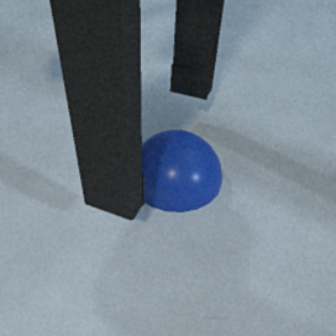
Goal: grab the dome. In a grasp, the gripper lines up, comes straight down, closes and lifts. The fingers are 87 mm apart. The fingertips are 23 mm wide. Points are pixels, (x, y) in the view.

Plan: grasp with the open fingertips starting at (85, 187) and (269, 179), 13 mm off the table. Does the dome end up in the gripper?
No
